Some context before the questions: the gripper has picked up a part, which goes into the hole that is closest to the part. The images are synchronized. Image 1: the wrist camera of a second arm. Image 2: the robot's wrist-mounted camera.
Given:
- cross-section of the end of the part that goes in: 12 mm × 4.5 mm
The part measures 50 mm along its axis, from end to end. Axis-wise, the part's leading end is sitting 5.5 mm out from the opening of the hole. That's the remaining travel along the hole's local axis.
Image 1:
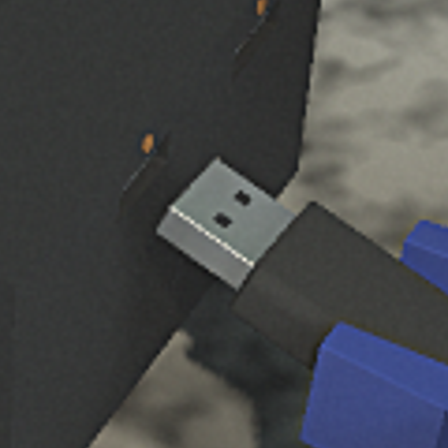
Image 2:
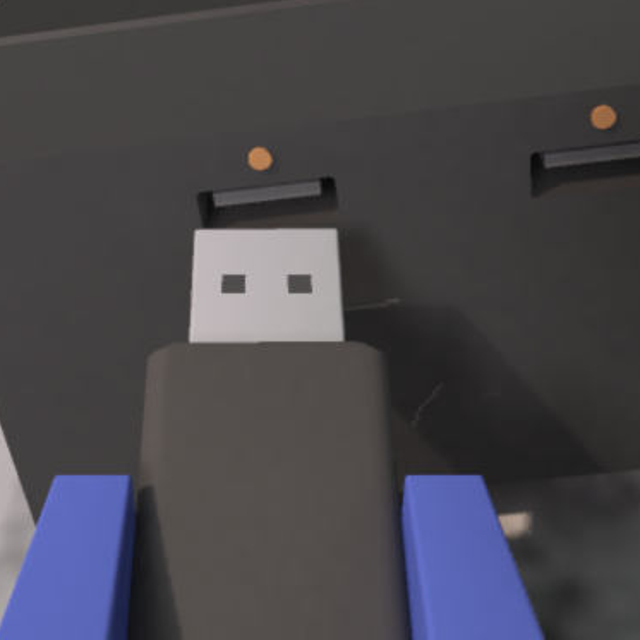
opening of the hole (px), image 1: [144, 177]
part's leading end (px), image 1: [185, 194]
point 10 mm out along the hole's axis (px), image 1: [220, 206]
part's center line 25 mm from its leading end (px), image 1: [361, 318]
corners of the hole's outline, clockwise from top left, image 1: [170, 131], [167, 162], [117, 223], [119, 192]
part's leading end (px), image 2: [266, 243]
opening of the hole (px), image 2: [268, 207]
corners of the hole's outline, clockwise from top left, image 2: [195, 192], [334, 176], [340, 221], [204, 237]
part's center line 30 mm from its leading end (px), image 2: [268, 605]
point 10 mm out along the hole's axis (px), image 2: [268, 275]
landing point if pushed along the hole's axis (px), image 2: [266, 207]
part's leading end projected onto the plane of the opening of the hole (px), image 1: [143, 178]

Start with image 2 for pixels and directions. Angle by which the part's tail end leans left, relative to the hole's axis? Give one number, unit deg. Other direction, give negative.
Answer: 0

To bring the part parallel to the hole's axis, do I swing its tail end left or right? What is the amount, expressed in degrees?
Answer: 0°

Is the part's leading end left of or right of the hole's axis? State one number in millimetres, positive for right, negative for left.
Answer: -0.2

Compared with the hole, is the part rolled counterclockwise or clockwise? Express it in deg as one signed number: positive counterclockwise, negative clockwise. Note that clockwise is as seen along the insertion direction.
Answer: -8

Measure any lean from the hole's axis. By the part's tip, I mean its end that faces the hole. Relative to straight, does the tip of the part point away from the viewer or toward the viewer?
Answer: toward
